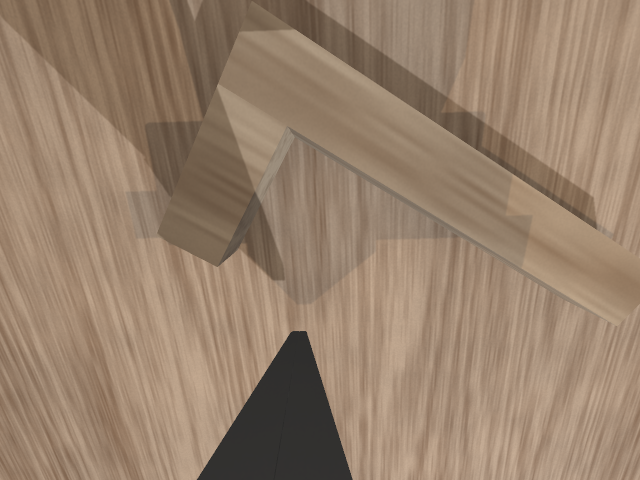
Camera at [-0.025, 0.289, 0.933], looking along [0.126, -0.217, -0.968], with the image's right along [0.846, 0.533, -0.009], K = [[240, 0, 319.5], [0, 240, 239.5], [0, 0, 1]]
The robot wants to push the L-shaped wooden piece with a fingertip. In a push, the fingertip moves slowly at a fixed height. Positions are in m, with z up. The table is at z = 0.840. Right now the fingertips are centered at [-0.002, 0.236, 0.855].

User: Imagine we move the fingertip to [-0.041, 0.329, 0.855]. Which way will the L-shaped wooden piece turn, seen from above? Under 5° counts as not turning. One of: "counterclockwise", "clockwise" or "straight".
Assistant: clockwise
